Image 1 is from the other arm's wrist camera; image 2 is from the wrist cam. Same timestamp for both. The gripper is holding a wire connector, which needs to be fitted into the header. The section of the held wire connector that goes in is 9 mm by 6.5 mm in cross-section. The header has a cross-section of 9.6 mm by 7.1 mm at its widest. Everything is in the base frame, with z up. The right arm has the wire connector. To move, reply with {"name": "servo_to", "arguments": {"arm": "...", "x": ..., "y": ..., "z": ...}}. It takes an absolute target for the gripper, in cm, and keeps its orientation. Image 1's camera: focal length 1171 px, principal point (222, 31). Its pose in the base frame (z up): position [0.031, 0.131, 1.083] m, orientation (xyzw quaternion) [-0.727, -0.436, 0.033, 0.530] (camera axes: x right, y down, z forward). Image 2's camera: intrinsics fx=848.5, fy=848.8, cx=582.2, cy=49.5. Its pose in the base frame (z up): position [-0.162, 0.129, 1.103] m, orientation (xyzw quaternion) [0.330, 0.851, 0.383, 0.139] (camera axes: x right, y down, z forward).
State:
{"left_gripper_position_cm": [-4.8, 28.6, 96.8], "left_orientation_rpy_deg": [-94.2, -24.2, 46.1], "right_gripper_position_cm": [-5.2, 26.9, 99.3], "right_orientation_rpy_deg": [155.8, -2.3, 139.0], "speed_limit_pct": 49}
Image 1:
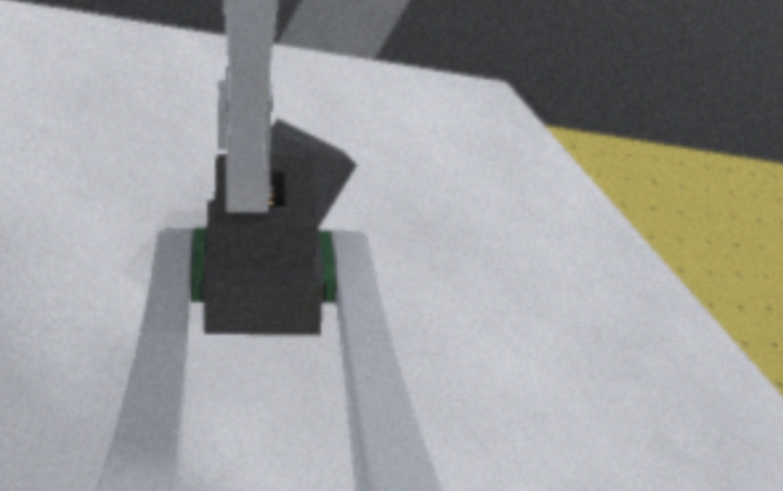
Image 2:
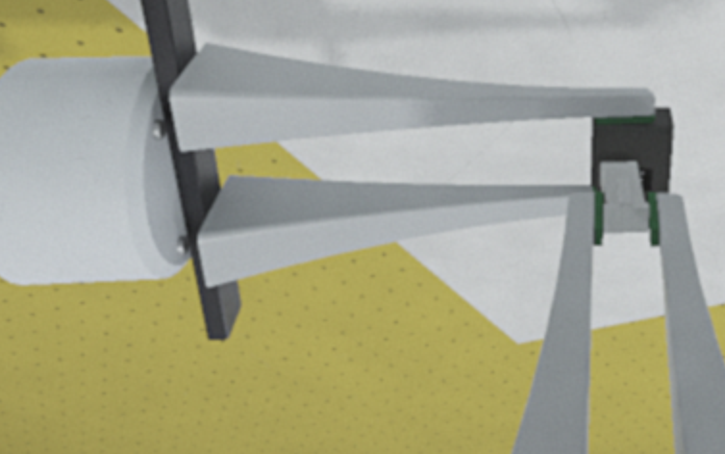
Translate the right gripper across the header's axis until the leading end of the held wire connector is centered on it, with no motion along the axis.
{"name": "servo_to", "arguments": {"arm": "right", "x": -5.3, "y": 27.4, "z": 99.4}}
